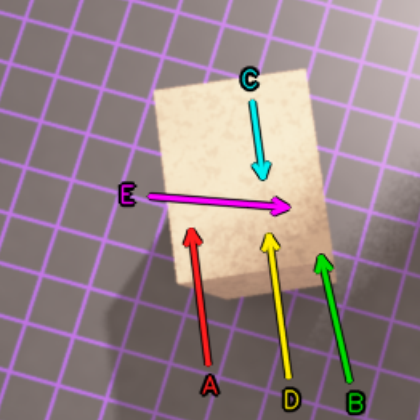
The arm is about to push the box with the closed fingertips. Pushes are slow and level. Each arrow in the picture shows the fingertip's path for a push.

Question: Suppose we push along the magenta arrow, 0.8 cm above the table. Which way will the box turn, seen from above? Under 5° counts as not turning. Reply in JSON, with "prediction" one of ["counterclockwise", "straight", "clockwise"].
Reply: {"prediction": "clockwise"}
